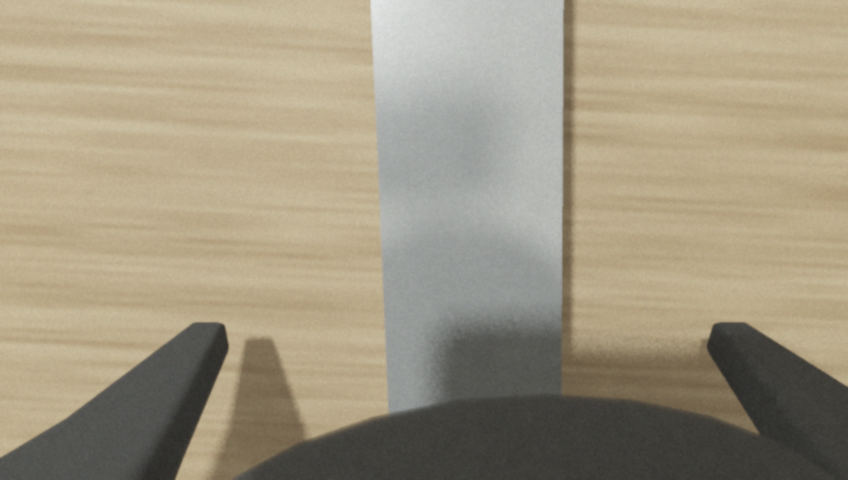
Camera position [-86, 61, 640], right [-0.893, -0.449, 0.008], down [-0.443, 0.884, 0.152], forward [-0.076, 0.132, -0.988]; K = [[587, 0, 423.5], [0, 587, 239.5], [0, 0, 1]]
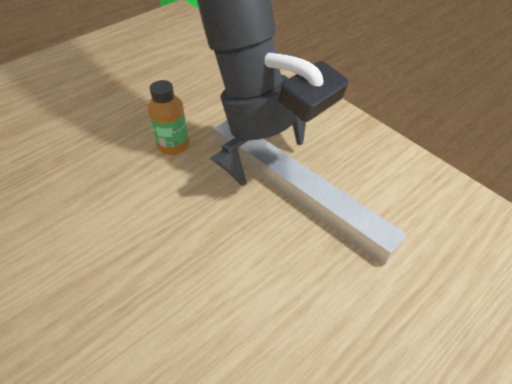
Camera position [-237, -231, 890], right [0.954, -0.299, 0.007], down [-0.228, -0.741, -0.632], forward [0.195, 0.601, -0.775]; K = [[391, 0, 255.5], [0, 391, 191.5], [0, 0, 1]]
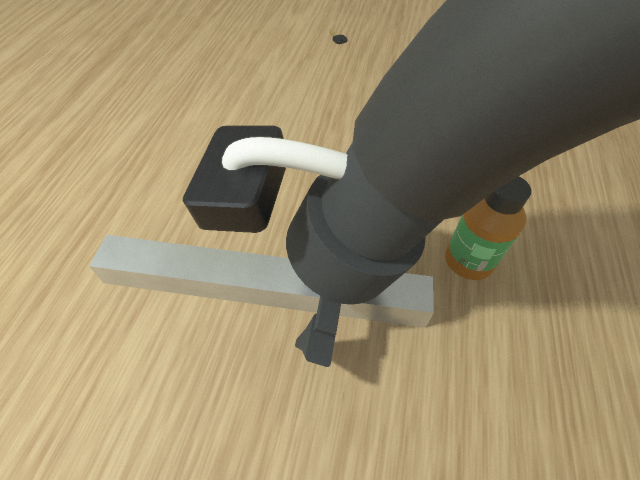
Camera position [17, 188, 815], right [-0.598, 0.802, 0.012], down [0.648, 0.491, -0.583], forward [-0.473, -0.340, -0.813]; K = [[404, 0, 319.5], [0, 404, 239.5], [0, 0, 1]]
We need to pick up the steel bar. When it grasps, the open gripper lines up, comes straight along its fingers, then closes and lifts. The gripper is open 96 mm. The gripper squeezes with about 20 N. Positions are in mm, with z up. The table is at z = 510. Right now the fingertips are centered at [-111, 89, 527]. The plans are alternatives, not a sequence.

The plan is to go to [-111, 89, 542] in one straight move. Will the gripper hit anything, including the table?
No

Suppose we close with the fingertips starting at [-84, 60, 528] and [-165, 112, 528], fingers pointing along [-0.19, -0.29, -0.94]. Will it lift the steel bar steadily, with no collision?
No.

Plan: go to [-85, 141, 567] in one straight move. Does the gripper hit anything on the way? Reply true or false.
false

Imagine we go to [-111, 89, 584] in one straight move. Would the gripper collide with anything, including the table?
No.
